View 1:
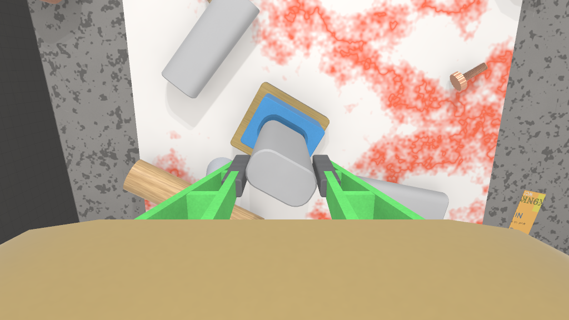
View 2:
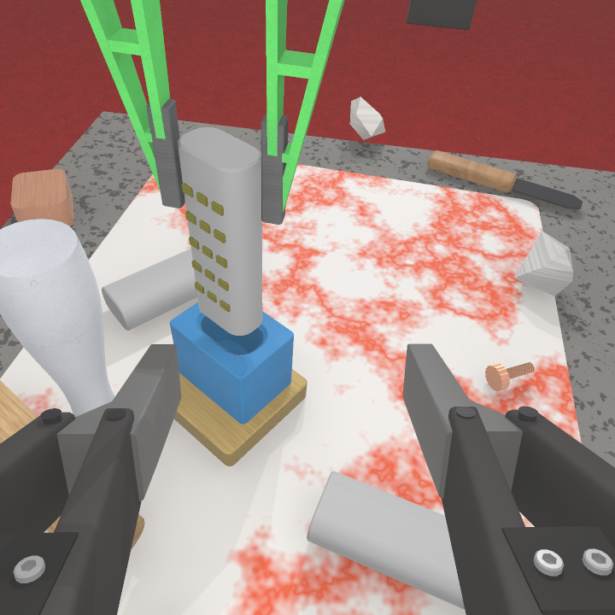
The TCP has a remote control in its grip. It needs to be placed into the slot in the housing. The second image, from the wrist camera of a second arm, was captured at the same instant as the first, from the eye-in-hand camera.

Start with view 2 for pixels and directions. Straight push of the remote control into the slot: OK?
Yes. It's lined up and straight, so slide it straight in.
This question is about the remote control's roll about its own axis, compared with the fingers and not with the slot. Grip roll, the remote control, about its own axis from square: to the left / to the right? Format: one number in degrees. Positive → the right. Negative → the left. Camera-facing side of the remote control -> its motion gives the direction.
-29.9
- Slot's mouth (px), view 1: (282, 136)
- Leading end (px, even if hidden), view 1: (282, 139)
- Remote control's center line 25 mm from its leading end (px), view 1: (282, 148)
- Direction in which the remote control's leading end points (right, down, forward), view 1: [0.00, -0.27, 0.96]
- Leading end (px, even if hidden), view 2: (230, 313)
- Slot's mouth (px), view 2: (231, 328)
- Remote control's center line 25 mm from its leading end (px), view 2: (227, 271)
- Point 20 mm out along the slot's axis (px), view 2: (229, 297)
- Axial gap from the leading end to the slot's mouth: 1.02 cm
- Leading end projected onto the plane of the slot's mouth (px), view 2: (231, 328)
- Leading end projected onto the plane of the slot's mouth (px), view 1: (282, 136)
